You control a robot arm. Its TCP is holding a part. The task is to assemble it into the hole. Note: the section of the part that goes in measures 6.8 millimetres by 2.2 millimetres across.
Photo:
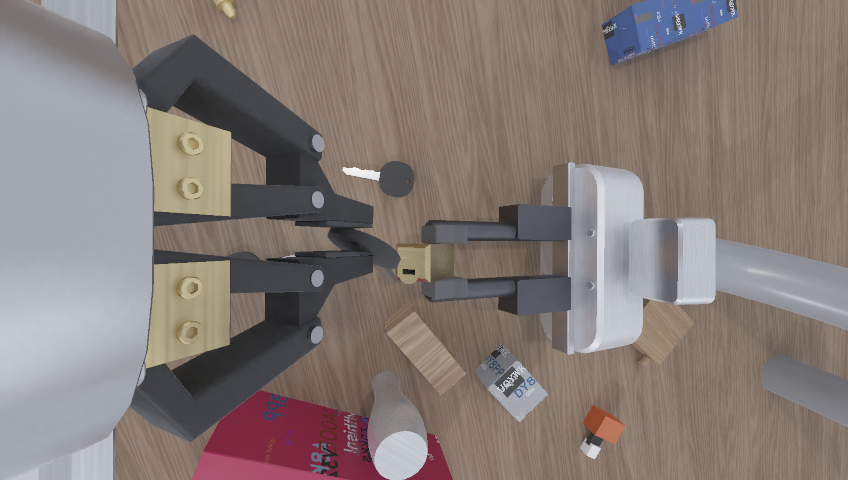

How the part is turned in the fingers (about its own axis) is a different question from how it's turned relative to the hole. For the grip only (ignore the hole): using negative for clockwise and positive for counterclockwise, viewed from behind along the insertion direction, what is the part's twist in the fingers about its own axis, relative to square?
-17°
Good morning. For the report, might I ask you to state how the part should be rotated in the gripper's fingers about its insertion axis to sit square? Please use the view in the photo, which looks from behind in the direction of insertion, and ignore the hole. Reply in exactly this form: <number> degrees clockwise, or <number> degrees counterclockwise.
17 degrees counterclockwise
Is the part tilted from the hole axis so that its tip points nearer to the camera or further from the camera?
Further
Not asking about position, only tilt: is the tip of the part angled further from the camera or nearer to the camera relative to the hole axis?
Further
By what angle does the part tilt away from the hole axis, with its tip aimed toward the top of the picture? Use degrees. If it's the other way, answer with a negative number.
-20
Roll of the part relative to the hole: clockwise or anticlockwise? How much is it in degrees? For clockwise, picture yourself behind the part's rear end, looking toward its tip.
13° clockwise
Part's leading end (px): (391, 280)
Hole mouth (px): (408, 271)
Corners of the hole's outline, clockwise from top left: (402, 268), (414, 269), (414, 274), (402, 274)
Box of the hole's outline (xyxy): [402, 268, 414, 274]
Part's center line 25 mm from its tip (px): (376, 261)
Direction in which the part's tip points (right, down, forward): [0.16, 0.40, 0.90]
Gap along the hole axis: 20.8 mm
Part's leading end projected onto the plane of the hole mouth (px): (412, 276)
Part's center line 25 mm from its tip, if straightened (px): (359, 286)
